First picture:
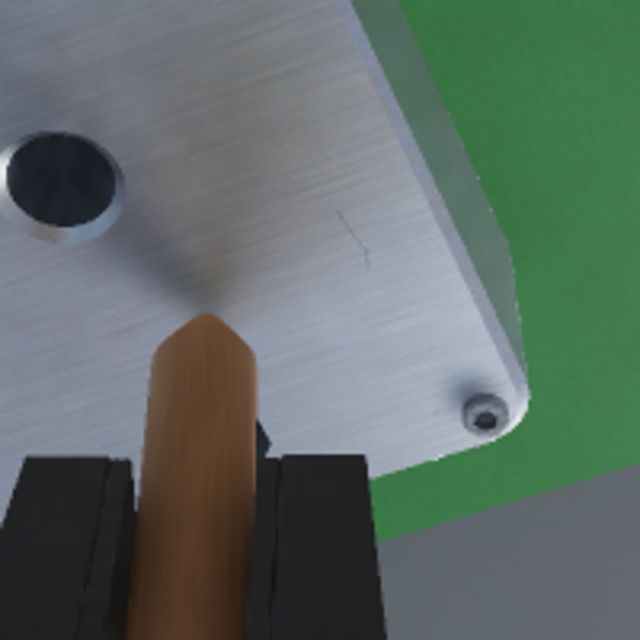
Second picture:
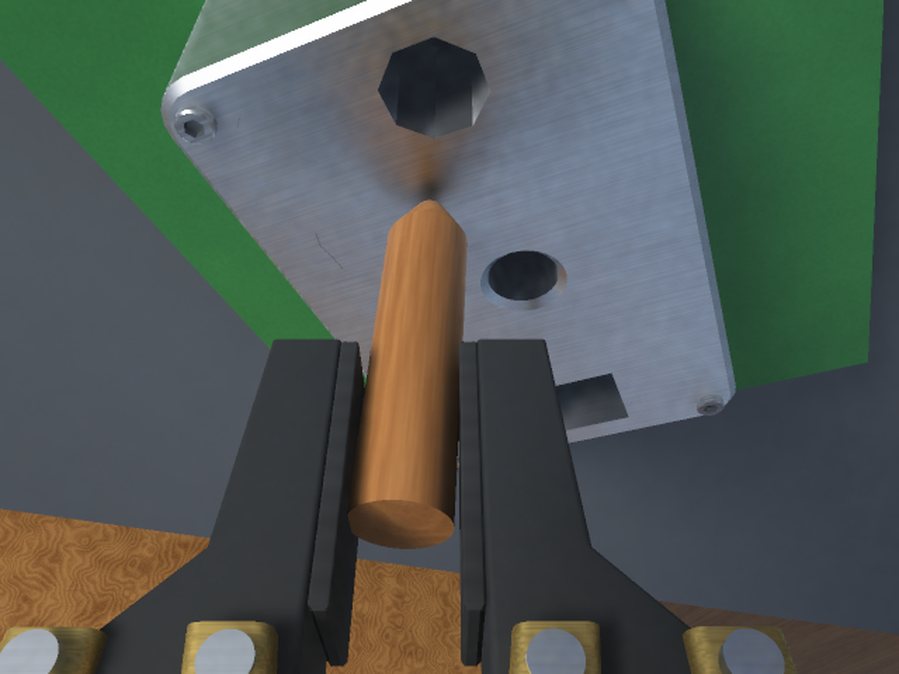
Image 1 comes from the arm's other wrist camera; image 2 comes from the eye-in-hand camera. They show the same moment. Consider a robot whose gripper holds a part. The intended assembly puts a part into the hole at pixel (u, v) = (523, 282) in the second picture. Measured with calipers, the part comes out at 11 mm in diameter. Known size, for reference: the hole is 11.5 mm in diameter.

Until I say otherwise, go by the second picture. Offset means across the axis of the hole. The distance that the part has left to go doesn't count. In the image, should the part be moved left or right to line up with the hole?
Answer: Right
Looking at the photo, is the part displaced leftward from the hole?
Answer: Yes
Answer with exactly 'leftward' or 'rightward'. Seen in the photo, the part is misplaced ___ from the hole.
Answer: leftward
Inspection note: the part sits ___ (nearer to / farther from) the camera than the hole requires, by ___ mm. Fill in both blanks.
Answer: Nearer to, 17.4 mm
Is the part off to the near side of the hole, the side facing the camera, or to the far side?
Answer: near
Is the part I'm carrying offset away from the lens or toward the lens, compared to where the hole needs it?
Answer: It's offset toward the lens.
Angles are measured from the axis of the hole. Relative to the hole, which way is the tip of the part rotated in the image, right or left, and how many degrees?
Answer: Right, 3 degrees
